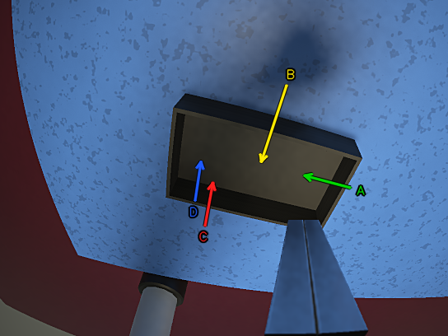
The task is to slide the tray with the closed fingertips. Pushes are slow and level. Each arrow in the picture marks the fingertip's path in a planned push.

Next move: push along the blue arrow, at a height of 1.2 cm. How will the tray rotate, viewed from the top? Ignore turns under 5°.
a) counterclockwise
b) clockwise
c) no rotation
b
